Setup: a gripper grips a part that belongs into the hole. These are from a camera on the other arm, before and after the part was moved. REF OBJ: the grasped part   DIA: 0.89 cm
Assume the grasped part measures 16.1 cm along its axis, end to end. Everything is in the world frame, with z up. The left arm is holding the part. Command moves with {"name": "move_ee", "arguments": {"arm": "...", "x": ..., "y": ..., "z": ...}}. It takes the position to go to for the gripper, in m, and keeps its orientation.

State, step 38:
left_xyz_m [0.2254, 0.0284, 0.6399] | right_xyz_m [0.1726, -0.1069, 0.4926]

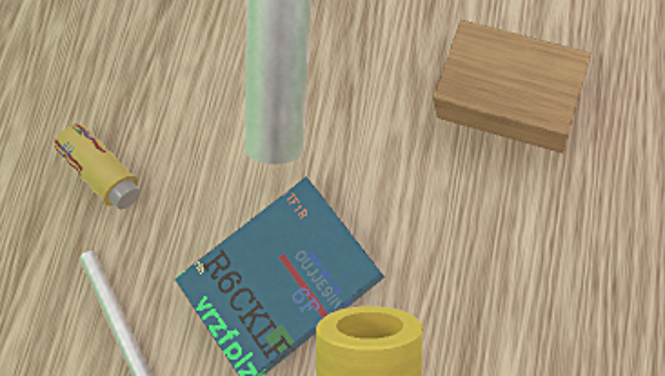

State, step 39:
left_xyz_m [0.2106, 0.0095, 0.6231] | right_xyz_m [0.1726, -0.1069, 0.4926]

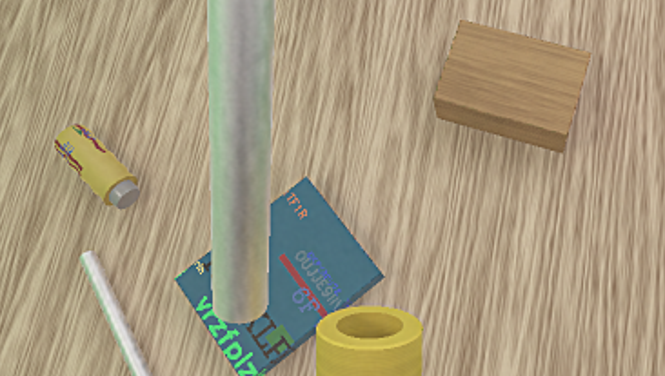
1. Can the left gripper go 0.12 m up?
{"name": "move_ee", "arguments": {"arm": "left", "x": 0.2106, "y": 0.0095, "z": 0.7431}}
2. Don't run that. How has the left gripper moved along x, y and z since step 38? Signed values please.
[-0.0148, -0.0189, -0.0168]
